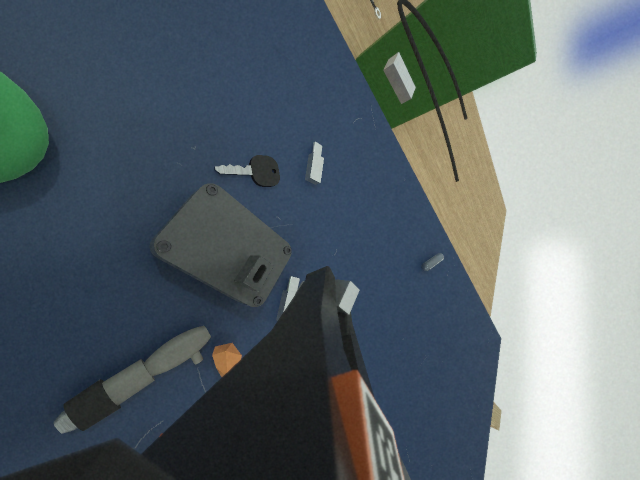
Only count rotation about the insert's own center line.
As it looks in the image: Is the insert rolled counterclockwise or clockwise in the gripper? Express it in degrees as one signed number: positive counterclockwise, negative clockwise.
19

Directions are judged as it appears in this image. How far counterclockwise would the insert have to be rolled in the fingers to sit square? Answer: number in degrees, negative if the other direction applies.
-19

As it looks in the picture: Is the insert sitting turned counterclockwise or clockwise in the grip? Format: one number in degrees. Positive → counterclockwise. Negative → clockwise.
19

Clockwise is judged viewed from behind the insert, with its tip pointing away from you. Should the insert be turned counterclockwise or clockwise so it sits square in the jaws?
clockwise
